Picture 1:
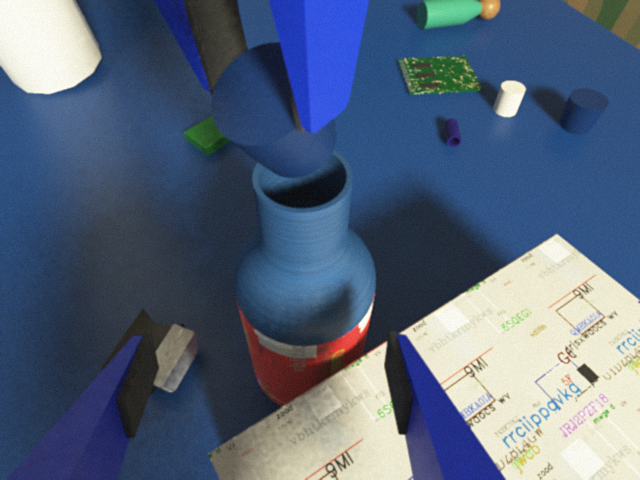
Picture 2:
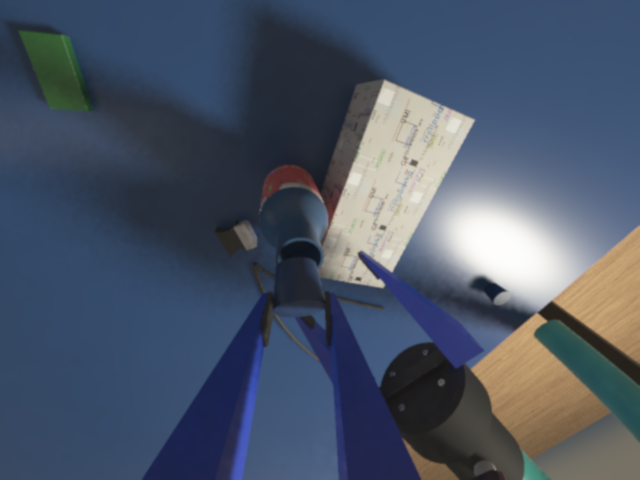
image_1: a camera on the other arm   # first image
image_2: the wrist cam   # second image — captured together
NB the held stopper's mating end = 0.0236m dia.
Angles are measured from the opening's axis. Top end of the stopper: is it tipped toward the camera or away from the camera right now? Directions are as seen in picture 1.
toward

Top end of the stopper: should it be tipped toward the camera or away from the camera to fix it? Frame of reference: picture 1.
away

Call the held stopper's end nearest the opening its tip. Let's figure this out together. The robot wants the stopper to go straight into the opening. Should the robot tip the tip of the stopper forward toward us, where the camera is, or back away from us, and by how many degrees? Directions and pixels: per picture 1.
Forward toward us, 21 degrees.

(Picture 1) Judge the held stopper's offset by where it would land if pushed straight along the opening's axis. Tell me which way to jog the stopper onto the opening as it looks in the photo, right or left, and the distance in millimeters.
Right, 1.0 millimeters

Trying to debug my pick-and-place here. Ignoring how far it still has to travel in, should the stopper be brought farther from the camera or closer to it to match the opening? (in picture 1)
Closer

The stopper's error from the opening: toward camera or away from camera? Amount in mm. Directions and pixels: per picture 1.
Away from camera, 3.1 mm.

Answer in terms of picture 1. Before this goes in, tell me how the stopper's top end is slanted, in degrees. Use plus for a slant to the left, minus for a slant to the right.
+18°

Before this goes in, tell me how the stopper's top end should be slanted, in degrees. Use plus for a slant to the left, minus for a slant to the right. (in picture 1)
-18°

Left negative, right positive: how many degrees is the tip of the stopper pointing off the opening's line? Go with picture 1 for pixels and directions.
18°
